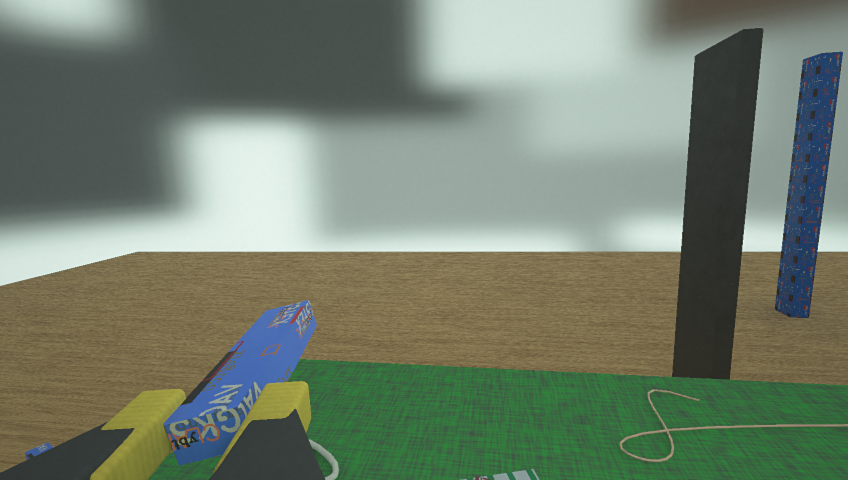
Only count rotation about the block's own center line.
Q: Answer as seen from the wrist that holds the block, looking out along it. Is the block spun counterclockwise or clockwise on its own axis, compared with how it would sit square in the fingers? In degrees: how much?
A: 11 degrees counterclockwise
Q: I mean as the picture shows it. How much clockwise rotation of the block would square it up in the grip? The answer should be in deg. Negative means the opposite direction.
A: 11
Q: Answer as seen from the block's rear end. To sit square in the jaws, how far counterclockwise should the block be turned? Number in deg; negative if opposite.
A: -11
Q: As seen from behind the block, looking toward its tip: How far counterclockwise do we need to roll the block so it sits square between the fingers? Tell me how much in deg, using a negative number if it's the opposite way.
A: -11
